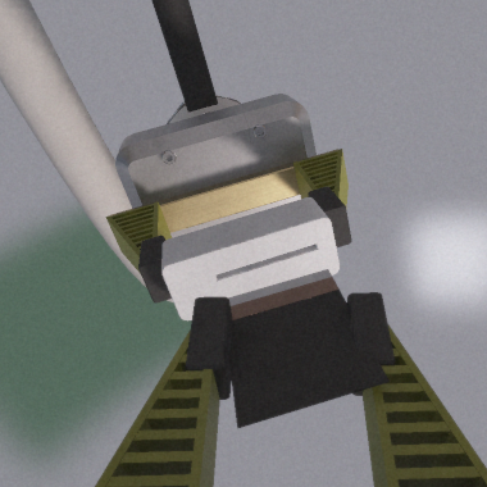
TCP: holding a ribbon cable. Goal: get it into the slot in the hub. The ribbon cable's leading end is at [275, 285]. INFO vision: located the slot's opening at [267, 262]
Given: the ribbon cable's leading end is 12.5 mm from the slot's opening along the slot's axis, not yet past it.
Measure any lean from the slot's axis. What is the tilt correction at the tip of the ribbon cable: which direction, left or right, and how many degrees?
Left, 2°

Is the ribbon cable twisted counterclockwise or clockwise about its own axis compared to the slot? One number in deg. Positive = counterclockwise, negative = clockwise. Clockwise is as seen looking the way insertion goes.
0

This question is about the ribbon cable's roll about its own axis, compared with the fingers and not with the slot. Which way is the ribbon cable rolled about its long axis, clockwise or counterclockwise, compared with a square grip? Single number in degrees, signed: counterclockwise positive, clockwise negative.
11

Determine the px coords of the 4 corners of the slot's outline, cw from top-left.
[215, 275], [316, 244], [317, 248], [217, 280]

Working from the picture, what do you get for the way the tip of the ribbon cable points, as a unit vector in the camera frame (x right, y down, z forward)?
[-0.19, -0.46, 0.87]

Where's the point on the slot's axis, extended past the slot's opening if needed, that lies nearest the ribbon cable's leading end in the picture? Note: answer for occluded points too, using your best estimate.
[276, 284]

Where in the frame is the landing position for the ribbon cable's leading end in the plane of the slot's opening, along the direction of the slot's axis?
[266, 262]

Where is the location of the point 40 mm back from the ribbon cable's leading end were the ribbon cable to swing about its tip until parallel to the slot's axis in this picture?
[320, 395]
